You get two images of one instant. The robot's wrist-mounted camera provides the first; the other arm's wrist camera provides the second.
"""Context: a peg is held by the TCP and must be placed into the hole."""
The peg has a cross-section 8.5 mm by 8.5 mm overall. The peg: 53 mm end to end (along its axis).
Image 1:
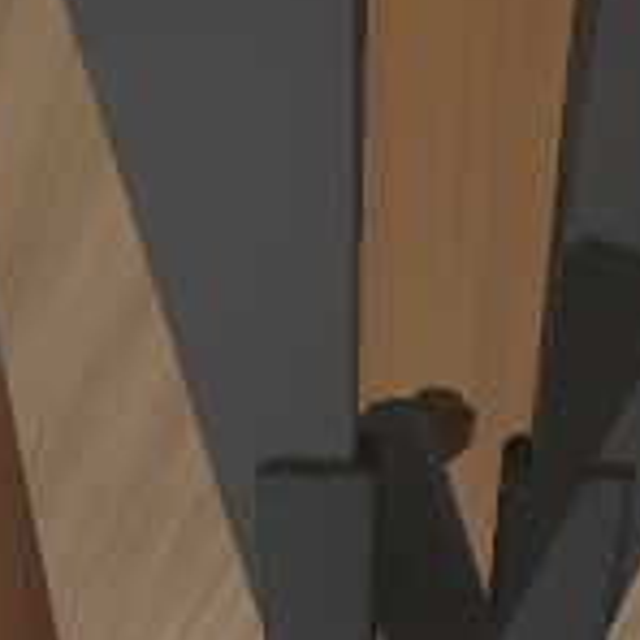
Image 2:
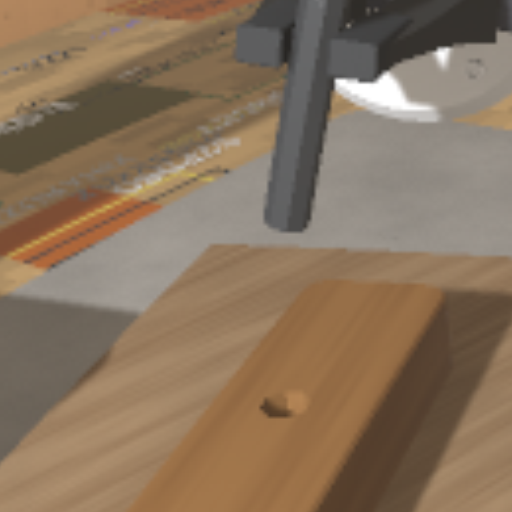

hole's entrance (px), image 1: [437, 425]
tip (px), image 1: [391, 439]
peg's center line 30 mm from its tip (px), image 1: [423, 577]
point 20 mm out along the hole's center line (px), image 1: [410, 490]
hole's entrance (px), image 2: [285, 404]
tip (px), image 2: [286, 221]
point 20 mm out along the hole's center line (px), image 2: [271, 314]
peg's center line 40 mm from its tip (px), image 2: [319, 29]
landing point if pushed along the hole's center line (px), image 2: [307, 374]
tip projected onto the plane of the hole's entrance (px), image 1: [443, 331]
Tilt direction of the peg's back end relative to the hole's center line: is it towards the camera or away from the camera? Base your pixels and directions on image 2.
towards
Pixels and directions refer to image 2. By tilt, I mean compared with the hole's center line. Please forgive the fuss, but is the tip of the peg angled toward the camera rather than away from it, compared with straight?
No
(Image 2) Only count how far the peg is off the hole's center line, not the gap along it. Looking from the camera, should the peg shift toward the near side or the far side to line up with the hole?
Near side
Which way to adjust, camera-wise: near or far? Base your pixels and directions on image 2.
Near.
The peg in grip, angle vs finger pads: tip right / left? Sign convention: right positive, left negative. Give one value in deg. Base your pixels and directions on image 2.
-7
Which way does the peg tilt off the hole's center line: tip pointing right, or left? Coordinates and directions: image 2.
left
